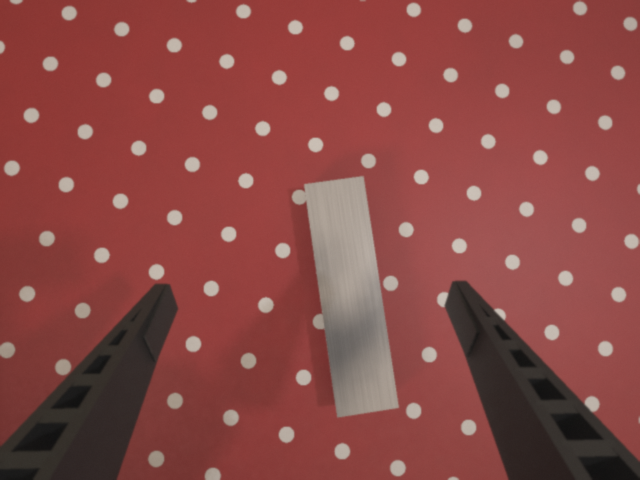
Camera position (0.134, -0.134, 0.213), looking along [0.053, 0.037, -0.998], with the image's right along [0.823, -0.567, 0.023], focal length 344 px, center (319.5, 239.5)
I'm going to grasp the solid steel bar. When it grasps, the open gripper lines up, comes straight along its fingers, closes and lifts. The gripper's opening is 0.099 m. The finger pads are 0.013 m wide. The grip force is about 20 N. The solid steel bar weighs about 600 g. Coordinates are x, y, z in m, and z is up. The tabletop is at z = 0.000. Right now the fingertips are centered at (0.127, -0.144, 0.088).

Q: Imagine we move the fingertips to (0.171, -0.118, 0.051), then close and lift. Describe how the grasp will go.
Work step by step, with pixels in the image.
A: Open fingertips: (255, 189) and (461, 189)
Their height above the table: 0.051 m
Way in: clear.
Between the pads: nothing. They close 0.047 m to the side of it.
Answer: The fingers miss it, and close on air.

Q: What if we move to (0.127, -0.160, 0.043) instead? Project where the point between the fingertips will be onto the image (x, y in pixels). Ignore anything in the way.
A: (330, 312)

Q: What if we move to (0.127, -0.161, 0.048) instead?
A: (332, 315)

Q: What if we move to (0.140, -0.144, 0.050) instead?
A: (335, 270)

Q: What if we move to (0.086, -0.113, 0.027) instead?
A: (216, 279)
